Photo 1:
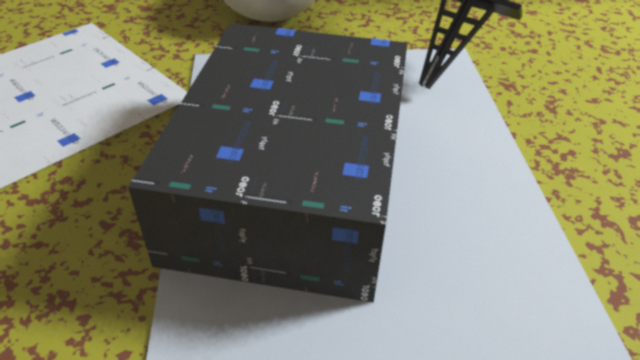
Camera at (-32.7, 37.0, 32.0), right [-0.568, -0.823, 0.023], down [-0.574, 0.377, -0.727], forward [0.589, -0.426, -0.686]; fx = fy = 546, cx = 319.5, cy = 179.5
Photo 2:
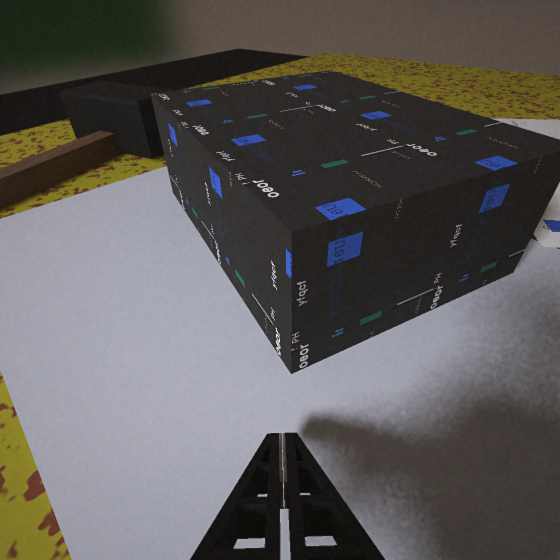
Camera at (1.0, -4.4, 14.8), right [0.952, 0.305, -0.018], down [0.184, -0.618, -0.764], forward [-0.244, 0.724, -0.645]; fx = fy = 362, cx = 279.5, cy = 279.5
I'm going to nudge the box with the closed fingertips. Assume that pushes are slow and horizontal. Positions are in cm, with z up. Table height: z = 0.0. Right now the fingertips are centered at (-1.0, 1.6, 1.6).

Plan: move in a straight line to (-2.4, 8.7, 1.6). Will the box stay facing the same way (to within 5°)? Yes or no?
Yes

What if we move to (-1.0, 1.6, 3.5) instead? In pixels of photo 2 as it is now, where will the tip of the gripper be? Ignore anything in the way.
(281, 417)
